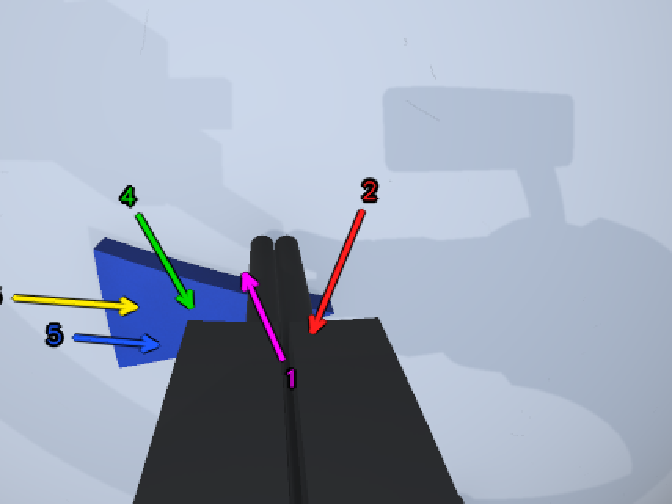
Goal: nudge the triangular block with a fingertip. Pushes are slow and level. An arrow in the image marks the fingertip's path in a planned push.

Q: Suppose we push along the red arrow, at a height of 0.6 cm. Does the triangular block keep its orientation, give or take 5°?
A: No.

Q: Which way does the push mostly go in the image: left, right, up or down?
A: down

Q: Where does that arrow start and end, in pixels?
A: From (361, 211) to (312, 331)
